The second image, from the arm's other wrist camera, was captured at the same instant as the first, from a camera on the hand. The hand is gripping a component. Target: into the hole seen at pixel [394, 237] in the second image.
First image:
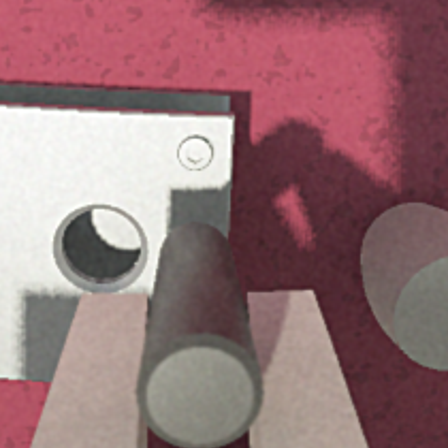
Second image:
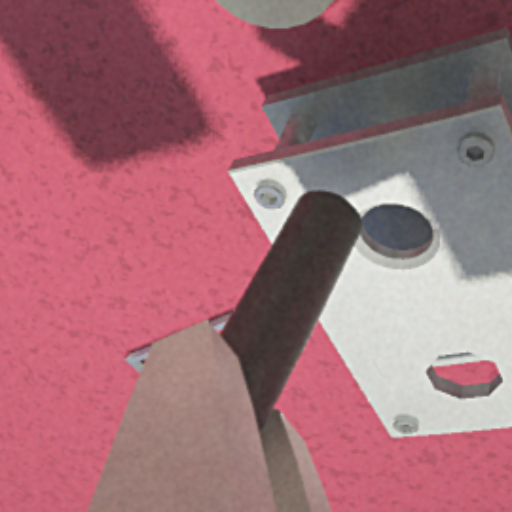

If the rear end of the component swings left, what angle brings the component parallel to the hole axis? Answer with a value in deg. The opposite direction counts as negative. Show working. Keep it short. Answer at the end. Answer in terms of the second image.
Leading end at [330, 212]
20 mm back along its center line: [275, 317]
If it were straight, that would be at [293, 316]
The difference has a component of 17.2 px left
At about 7.89 px/mm, that's 17.2 / 7.89 = 2.2 mm
Its rear end leans asin(2.2 / 20) = 6° that way, so its leading end points right
Answer: -6
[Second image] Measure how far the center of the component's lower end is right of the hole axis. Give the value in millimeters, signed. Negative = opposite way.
-10.3
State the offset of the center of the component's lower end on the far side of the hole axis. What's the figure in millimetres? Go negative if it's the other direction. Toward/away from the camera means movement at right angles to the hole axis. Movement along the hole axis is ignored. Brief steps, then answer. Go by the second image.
The second image: leading end at [330, 212], hole at [394, 237]
The first image: leading end at [195, 256], hole at [100, 249]
Let g be the gap along the axis, d the offset away from the second image's camera, and s the offset to the right in the second image
s ≈ -10.3 mm
In the second image it looks -1.2 mm out along the axis: 0.7 g + 0.71 d + 0.04 s = -1.2
In the first image it looks 12.9 mm across the axis (right is positive): -0.94 d - 0.35 s = 12.9
Solving: g = 8.9 mm, d = -9.9 mm
Answer: -9.9
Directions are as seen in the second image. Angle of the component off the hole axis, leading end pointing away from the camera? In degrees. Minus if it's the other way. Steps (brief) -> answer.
If it were straight, the component would be seen about 44° from end-on
It's seen about 49° from end-on
Its rear end leans 49 - 44 = 5° farther from the camera, so its leading end points closer to the camera
Answer: -5
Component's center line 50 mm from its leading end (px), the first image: [199, 365]
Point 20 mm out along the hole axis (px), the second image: [369, 332]
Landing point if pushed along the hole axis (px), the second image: [344, 173]
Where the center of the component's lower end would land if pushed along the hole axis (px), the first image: [195, 237]
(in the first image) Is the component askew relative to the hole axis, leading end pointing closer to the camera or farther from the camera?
Farther
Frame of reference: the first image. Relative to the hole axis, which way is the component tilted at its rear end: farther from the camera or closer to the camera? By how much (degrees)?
Closer, 8 deg
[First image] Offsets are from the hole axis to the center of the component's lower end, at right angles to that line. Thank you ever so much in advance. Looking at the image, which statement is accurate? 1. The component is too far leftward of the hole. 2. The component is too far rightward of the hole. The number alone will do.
2
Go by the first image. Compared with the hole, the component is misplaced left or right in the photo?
Right
